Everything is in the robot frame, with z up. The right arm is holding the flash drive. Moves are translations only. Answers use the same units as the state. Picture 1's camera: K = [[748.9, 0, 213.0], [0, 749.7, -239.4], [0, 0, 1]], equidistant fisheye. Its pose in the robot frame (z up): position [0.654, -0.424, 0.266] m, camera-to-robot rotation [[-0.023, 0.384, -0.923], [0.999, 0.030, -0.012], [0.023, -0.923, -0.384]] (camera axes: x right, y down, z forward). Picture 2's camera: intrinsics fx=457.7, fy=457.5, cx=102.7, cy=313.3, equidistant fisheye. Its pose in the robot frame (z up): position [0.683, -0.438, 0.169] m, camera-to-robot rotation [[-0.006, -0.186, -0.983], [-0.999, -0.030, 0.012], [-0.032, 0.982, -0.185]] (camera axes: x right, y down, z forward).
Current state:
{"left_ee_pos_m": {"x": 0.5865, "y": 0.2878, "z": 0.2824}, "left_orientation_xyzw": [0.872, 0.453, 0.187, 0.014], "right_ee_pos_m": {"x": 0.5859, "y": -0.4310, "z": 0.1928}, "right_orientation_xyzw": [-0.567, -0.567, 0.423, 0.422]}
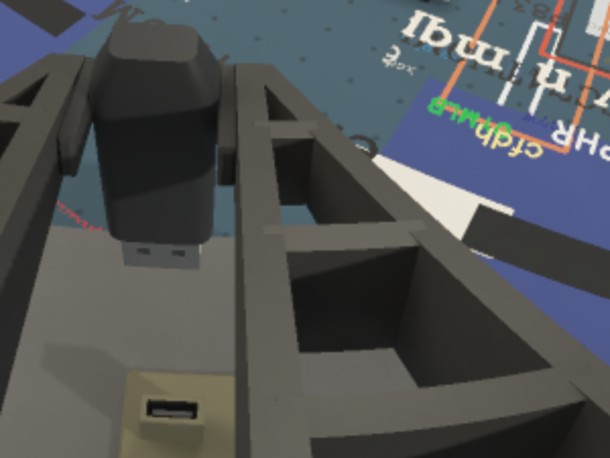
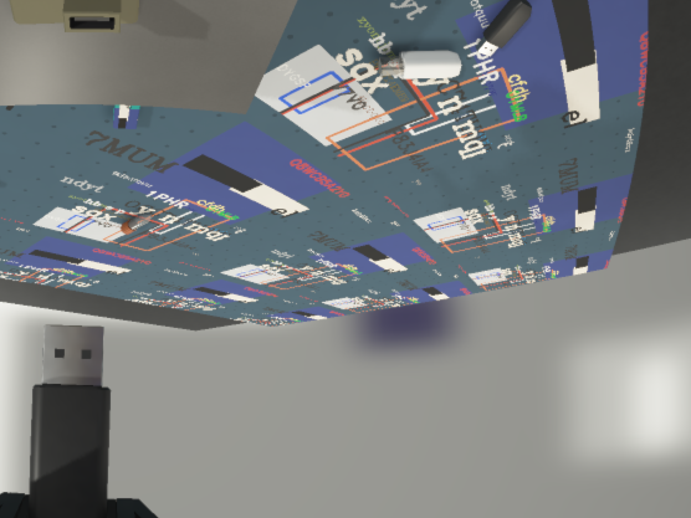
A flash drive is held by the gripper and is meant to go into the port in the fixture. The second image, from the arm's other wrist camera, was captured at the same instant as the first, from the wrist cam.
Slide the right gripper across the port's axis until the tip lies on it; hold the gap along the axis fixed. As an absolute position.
{"x": 0.5859, "y": -0.4310, "z": 0.1928}
